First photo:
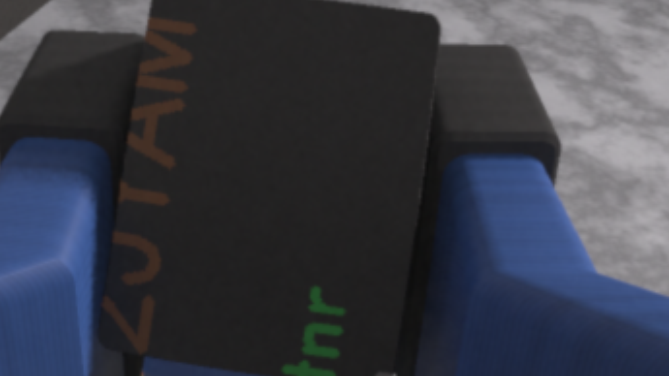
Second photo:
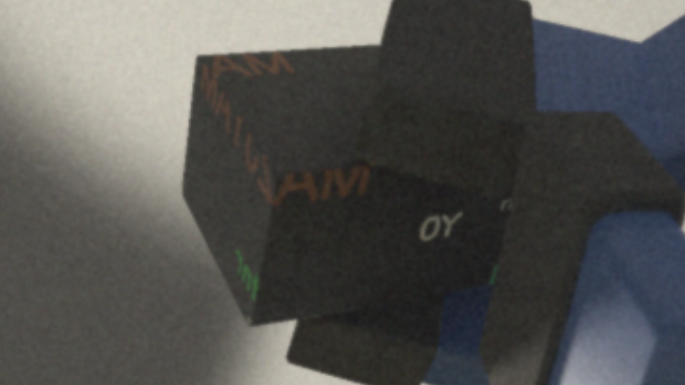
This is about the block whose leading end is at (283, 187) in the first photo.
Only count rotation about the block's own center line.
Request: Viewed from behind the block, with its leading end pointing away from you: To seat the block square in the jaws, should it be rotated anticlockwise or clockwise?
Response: anticlockwise
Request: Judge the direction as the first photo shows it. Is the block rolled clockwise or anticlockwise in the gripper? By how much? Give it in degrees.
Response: 6° clockwise
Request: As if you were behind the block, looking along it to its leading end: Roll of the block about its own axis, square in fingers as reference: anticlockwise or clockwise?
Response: clockwise
